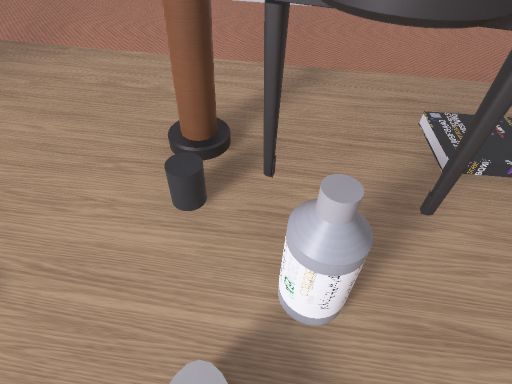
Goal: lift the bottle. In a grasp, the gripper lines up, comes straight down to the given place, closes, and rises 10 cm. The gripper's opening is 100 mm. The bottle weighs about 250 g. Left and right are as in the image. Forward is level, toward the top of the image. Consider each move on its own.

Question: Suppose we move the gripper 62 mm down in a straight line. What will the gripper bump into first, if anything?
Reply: Nothing

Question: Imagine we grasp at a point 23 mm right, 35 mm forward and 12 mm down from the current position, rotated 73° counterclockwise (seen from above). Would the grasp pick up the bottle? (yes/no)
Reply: no

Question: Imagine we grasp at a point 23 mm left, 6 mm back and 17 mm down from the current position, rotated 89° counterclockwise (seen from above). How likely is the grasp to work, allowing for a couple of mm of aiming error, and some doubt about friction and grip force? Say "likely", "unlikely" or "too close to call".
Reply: unlikely

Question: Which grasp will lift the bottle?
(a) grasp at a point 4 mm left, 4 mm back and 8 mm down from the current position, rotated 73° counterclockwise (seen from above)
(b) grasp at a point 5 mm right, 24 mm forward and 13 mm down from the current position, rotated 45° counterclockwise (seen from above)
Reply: (a)

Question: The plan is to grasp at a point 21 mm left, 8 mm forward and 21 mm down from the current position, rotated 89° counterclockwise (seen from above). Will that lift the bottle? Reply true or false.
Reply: false

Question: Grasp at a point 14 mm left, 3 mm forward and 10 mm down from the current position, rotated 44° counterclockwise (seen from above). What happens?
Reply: It slips out as the fingers close.

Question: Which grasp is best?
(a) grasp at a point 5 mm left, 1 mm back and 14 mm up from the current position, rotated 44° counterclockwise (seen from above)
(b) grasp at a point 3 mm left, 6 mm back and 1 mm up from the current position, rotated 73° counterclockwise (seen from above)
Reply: (b)

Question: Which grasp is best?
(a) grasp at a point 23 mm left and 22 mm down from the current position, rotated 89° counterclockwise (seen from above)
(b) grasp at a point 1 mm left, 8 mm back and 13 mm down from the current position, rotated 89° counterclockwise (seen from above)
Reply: (b)

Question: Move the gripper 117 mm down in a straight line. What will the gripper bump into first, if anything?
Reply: The bottle

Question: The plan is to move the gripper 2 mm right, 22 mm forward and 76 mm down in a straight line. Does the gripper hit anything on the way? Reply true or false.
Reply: false
